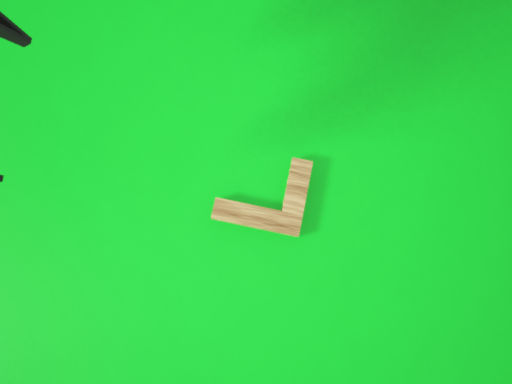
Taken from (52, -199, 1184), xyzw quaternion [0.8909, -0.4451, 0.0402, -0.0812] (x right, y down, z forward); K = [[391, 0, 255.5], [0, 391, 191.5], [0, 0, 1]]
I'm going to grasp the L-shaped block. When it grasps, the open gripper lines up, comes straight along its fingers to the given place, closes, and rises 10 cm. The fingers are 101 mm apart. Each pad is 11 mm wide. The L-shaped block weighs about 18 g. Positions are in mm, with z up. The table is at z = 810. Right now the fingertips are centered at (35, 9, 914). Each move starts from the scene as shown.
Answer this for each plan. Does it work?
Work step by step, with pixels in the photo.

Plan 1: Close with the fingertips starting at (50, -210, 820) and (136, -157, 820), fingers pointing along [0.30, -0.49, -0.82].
Open fingertips: (264, 273) and (273, 165)
Their height above the table: 10 mm
Way in: clear.
The fingers overlap it by 5 mm from their tips.
Width at the pads: 20 mm
Once gripped, the pads press on it about 10° from head-on.
Weight: about 18 g
Center of mass: (272, 205)
The pads can hold that.
Answer: Yes

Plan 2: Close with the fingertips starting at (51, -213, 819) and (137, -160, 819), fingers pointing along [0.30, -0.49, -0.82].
Open fingertips: (268, 273) and (276, 166)
Their height above the table: 9 mm
Way in: clear.
The fingers overlap it by 7 mm from their tips.
Width at the pads: 21 mm
Once gripped, the pads press on it about 10° from head-on.
Weight: about 18 g
Center of mass: (272, 205)
The pads can hold that.
Answer: Yes
